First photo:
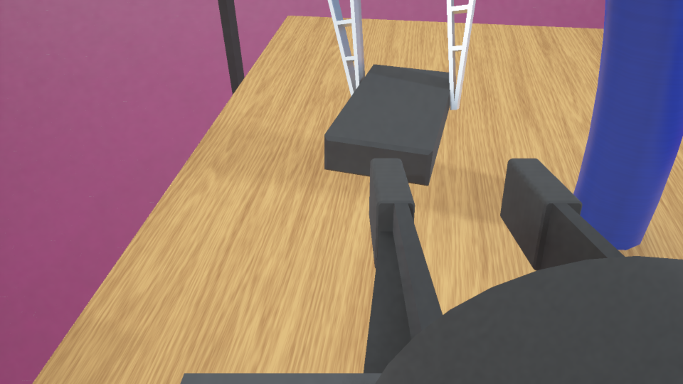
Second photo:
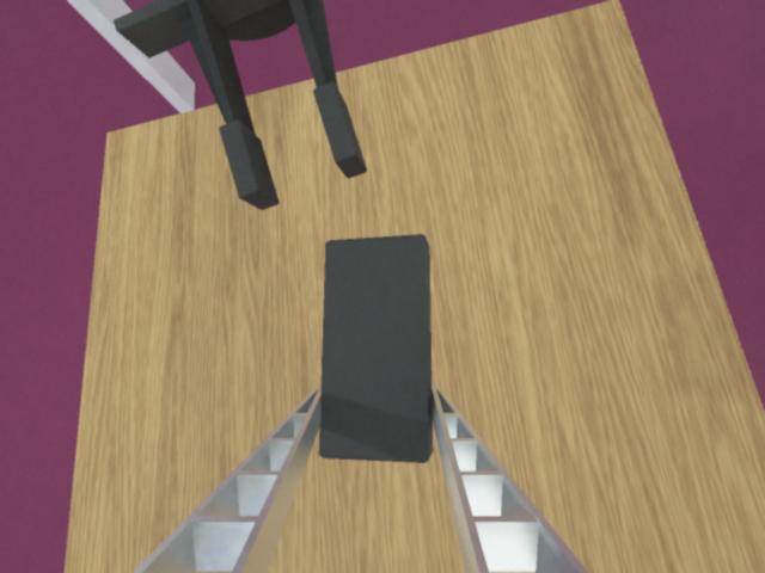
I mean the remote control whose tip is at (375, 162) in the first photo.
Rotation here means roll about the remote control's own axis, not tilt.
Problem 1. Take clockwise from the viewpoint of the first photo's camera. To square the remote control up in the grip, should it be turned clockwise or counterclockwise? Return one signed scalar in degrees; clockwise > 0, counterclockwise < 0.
-11

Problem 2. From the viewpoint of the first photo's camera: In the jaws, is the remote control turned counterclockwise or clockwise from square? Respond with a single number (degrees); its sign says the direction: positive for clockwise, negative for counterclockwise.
11

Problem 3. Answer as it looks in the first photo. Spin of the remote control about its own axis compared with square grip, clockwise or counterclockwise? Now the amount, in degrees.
clockwise, 11°

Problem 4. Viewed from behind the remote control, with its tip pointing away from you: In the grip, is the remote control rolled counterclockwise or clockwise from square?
counterclockwise
